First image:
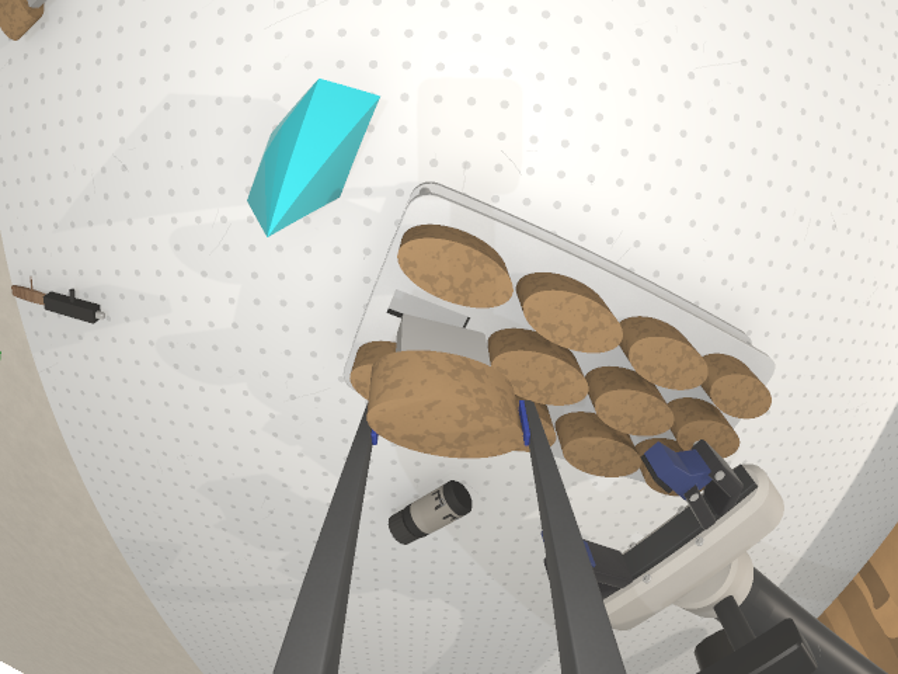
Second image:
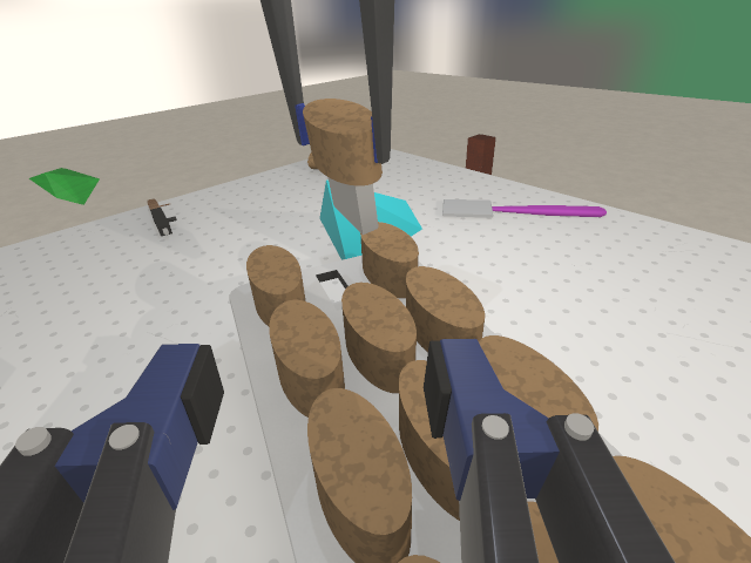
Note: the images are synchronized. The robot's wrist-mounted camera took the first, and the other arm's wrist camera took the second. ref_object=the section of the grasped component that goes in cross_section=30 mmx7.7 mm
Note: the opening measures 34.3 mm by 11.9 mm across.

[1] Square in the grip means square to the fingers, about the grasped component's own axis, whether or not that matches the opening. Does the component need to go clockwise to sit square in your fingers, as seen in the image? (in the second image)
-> No
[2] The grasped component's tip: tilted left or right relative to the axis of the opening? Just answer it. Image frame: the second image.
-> Right
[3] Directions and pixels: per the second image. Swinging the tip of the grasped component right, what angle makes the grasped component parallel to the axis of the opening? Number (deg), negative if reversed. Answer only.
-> -5
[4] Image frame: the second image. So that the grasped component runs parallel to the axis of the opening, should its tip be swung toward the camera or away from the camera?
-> Toward
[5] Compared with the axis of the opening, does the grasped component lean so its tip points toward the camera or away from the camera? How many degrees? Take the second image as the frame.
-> Away, 8 deg
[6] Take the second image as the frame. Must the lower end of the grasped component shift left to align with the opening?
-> Yes
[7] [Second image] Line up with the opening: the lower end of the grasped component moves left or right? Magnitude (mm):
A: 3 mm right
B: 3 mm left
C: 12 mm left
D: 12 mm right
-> C
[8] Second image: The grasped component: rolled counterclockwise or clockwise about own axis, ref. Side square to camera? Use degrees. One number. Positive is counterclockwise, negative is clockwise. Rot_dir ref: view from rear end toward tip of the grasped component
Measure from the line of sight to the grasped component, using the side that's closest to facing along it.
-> 22
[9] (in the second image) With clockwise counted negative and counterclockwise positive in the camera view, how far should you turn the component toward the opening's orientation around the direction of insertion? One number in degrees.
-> -5°
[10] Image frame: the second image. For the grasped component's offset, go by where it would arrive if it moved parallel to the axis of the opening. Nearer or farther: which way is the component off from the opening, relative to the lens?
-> Farther
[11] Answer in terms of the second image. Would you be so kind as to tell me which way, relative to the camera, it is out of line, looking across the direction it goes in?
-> Away from the camera
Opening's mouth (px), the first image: x=428, y=315
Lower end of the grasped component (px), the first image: x=441, y=331
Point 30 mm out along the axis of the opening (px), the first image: x=426, y=349
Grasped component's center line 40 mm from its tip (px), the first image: x=446, y=413
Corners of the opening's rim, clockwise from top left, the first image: x=396, y=289, x=470, y=317, x=459, y=340, x=386, y=312
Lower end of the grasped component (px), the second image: x=355, y=217
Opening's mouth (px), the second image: x=336, y=288
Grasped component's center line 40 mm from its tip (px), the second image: x=340, y=132
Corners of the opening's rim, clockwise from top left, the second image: x=315, y=275, x=336, y=269, x=360, y=303, x=336, y=310
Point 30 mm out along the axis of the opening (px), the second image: x=331, y=234
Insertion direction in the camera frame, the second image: [0.04, 0.84, 0.55]
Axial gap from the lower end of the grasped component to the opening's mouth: 36 mm
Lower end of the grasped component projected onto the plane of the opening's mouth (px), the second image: x=359, y=283
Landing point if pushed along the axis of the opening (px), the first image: x=441, y=292
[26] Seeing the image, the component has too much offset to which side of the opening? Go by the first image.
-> The right
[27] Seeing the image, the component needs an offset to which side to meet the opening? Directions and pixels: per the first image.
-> The left
